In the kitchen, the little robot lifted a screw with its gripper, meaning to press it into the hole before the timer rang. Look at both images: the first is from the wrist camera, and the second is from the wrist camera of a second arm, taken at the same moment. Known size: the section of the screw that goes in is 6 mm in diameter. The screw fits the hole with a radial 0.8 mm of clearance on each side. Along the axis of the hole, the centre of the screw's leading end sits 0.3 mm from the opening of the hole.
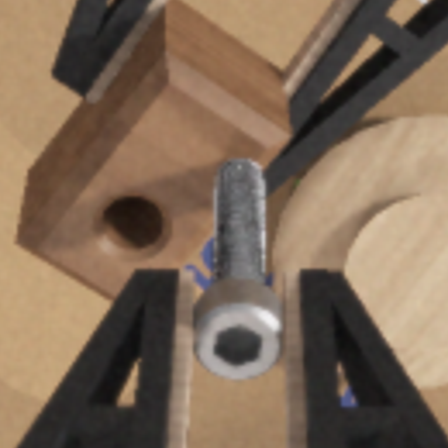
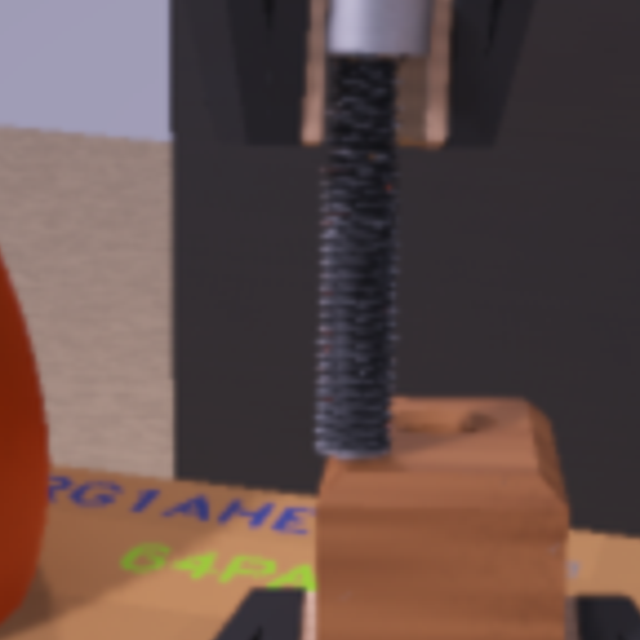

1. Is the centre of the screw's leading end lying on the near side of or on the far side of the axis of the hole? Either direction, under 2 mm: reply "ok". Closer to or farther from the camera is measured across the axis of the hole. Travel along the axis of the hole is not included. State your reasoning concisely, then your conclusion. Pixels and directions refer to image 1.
Image 1: tip at [239, 178], hole at [132, 227]
Image 2: tip at [354, 452], hole at [438, 421]
Let g be the gap along the axis, d the offset away from image 1's camera, and s the offset to the right in image 1
s ≈ 13.0 mm
In image 1 it looks -6.4 mm out along the axis: 0.49 g + 0.87 d - 0.06 s = -6.4
In image 2 it looks -2.5 mm out along the axis: 0.98 g + 0.17 d - 0.13 s = -2.5
Solving: g = 0.3 mm, d = -6.6 mm
So: Near side
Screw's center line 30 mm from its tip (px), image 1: [238, 316]
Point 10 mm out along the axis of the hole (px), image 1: [130, 269]
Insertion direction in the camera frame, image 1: [-0.04, -0.51, 0.86]
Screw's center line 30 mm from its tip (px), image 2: [367, 49]
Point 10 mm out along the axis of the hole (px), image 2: [441, 301]
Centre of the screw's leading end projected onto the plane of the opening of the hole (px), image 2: [354, 455]
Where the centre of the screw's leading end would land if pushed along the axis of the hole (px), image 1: [239, 177]
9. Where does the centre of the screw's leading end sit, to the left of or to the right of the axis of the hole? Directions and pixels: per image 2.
Left
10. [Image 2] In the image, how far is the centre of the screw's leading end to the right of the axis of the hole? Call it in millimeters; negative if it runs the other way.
-6.7
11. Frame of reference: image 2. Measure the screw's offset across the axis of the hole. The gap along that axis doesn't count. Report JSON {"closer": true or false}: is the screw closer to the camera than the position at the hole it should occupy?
{"closer": true}
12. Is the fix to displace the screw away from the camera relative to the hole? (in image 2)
Yes
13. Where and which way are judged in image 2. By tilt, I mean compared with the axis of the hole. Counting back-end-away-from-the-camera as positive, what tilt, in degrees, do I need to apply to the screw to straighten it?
-2 degrees
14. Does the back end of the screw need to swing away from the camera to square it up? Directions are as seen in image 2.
No
